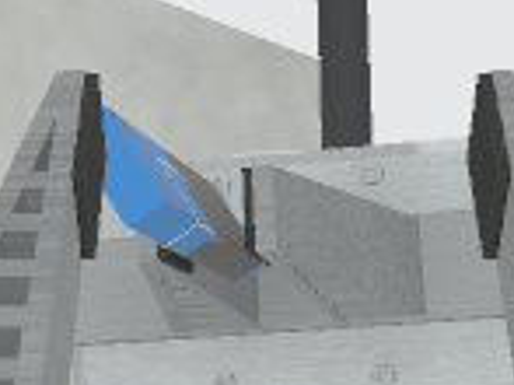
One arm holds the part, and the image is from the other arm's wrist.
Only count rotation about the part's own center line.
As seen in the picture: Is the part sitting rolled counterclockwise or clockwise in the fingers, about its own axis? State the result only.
counterclockwise
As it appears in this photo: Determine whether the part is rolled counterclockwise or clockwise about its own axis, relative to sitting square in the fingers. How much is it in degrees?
counterclockwise, 30°
